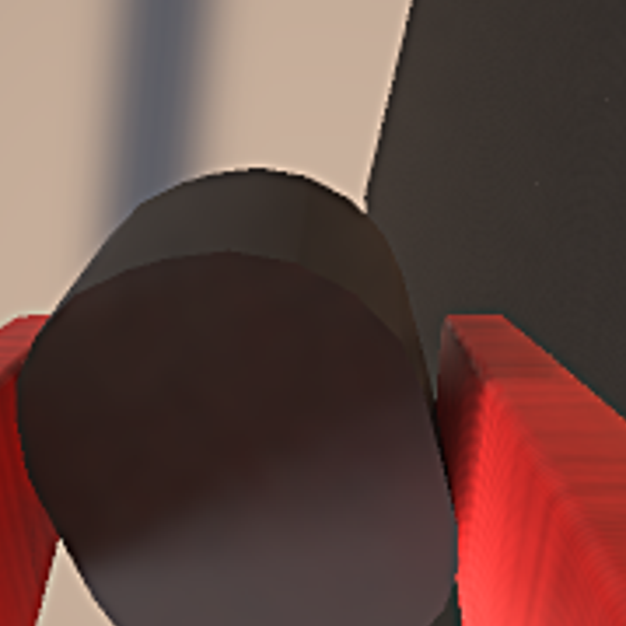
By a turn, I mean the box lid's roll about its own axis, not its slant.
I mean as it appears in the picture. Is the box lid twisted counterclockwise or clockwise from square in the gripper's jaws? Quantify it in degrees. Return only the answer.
counterclockwise, 16 degrees
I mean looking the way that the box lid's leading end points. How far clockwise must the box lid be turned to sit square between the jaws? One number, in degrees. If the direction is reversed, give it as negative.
16
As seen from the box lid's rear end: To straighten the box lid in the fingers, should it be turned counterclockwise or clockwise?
clockwise
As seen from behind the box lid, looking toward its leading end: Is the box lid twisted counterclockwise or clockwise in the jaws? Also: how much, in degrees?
counterclockwise, 16 degrees
